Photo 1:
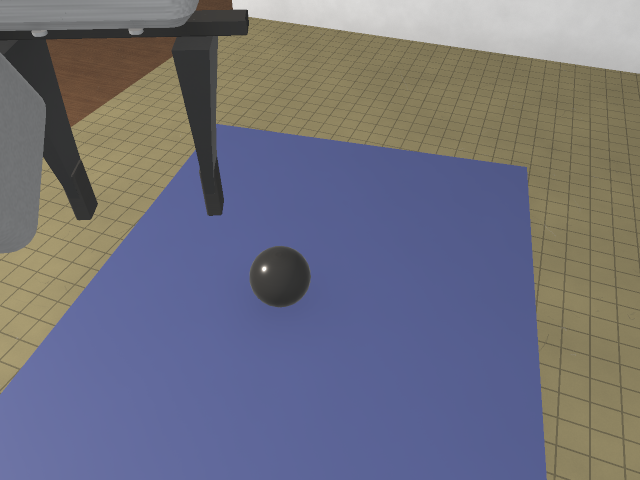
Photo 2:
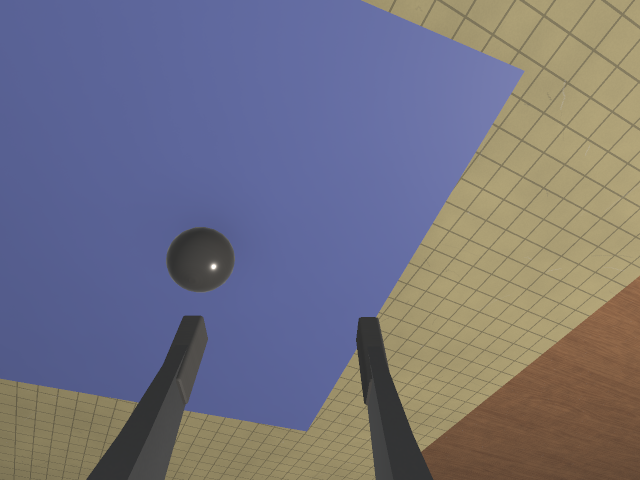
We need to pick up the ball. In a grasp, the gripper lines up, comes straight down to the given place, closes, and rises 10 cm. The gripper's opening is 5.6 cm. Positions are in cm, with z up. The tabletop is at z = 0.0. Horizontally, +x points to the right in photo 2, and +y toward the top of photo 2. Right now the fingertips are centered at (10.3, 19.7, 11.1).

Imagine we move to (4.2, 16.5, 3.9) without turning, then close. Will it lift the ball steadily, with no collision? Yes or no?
No

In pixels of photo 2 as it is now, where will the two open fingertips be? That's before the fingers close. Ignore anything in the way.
(143, 274) and (238, 275)

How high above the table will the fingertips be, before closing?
3.9 cm

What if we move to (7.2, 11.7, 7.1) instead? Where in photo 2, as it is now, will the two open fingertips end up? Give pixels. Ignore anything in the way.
(193, 373) and (289, 373)

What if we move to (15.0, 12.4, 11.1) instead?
(328, 432) and (442, 432)

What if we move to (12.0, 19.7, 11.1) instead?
(252, 327) and (402, 328)

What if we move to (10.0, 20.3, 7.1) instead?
(218, 253) and (341, 254)
